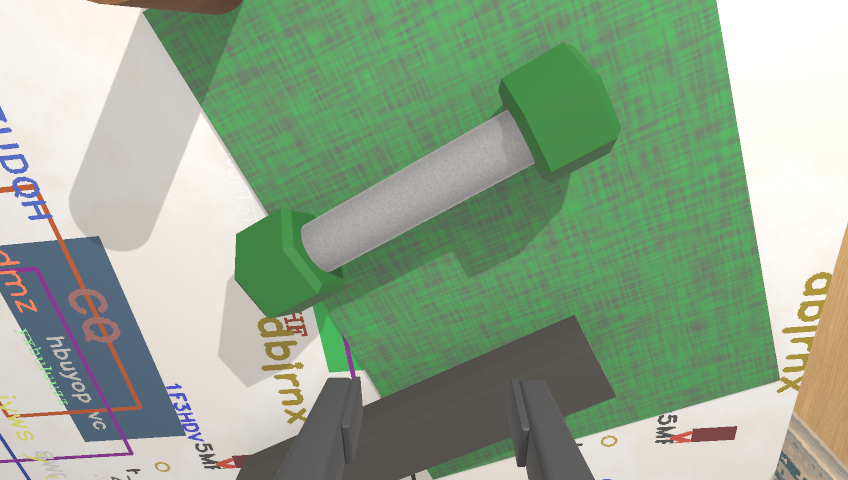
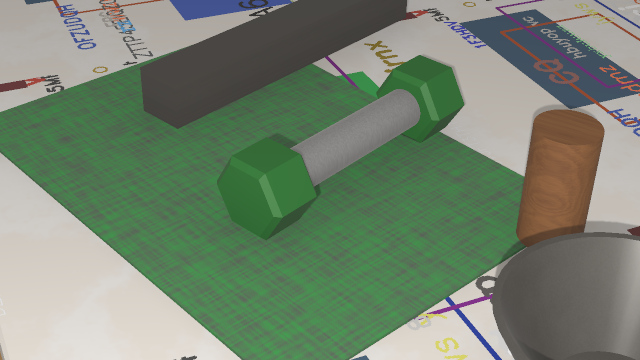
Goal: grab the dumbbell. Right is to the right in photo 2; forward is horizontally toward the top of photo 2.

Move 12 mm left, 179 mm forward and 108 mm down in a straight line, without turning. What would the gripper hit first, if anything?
The bar
